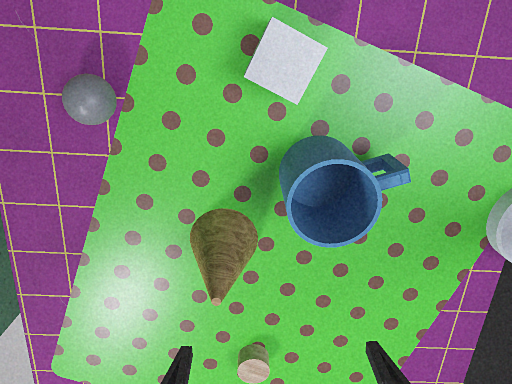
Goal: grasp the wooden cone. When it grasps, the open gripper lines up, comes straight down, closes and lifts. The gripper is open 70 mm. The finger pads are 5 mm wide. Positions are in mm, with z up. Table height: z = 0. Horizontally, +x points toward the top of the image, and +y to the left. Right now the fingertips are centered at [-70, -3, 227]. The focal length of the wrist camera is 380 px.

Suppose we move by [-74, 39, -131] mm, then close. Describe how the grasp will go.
It's held firmly, and lifts cleanly.

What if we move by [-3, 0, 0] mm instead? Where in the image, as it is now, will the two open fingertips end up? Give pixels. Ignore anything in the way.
[193, 356] and [364, 351]

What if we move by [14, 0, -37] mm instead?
[201, 270] and [346, 266]

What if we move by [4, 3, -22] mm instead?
[191, 309] and [345, 305]

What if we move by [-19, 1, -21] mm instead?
[200, 348] and [347, 344]
